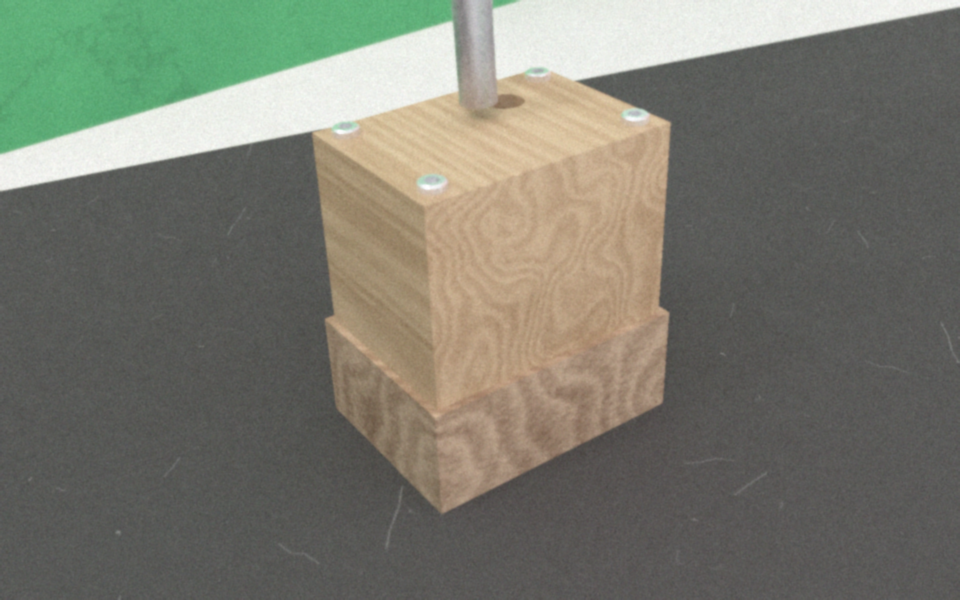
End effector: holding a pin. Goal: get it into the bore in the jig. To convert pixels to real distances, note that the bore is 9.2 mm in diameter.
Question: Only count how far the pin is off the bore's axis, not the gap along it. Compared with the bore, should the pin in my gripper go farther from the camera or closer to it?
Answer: It should go farther from the camera.

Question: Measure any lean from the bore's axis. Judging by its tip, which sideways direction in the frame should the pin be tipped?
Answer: Left

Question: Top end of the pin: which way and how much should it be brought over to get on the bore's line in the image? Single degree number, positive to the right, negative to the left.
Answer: 2°

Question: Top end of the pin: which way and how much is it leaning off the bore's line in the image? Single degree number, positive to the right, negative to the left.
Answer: -2°

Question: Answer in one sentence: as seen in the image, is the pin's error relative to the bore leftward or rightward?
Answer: Its error is leftward.
